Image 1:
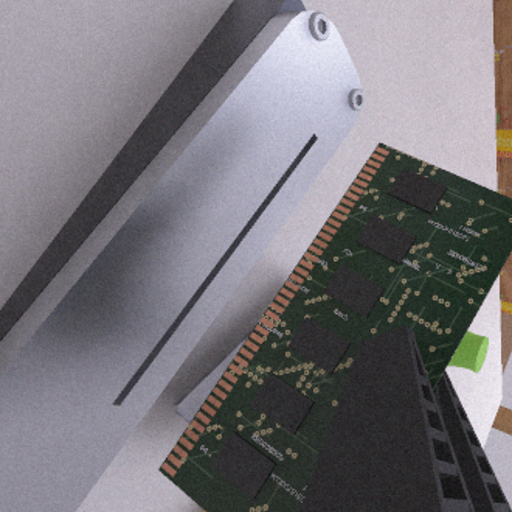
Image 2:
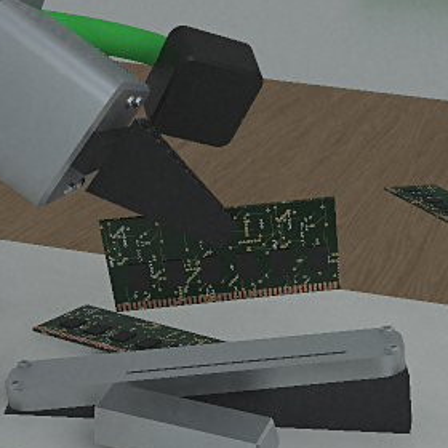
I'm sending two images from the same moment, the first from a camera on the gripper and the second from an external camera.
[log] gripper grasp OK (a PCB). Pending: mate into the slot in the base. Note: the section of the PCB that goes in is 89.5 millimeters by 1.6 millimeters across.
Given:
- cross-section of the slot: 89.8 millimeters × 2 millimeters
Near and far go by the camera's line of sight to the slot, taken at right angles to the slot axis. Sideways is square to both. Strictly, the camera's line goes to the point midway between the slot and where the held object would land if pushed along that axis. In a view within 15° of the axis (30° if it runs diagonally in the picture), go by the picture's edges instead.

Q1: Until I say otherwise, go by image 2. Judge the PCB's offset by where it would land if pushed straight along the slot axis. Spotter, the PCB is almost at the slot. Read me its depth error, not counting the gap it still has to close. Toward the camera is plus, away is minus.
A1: -1.7 mm

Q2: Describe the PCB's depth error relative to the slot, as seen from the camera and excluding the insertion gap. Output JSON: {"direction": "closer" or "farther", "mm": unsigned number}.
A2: {"direction": "farther", "mm": 1.7}

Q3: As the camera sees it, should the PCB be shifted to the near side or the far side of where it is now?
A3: the near side

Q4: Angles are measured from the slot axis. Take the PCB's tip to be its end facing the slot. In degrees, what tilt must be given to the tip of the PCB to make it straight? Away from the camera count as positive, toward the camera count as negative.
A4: -15°
